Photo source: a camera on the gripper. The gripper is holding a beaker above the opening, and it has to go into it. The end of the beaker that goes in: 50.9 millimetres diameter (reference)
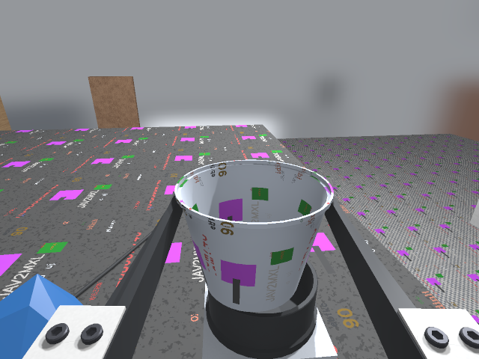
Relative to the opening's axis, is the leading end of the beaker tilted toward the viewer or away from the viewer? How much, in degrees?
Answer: 0.0°
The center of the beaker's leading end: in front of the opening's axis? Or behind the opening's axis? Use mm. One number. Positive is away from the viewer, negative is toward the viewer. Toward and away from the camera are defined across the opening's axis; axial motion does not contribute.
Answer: -11.8
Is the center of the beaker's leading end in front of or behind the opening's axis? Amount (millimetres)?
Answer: 11.8 mm in front
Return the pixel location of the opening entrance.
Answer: (261, 272)
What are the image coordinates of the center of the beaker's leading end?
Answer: (251, 274)
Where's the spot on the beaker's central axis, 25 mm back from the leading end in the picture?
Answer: (252, 237)
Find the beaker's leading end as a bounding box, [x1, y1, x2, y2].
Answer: [205, 247, 297, 312]
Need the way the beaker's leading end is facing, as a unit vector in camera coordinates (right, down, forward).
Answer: [0.00, 0.92, 0.40]
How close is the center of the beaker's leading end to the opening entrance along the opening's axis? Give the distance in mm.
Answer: 8.0 mm
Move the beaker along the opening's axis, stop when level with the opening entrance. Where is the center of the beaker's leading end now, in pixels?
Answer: (251, 285)
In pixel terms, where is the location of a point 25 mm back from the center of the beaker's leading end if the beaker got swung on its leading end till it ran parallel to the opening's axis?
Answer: (252, 237)
